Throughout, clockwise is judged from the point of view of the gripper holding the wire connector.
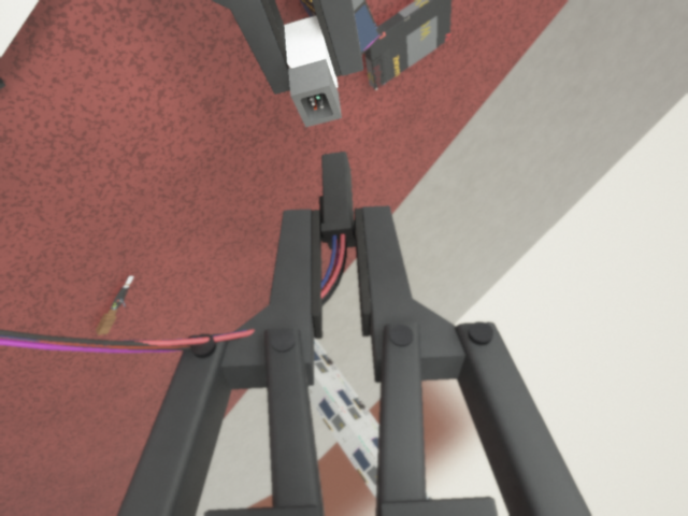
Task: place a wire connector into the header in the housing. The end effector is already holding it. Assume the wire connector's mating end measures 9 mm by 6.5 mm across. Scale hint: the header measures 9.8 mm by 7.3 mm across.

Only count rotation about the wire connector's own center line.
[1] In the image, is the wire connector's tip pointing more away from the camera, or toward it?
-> away
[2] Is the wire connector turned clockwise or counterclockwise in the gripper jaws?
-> counterclockwise
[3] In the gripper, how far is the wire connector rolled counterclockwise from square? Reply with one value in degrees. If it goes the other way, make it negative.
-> 9
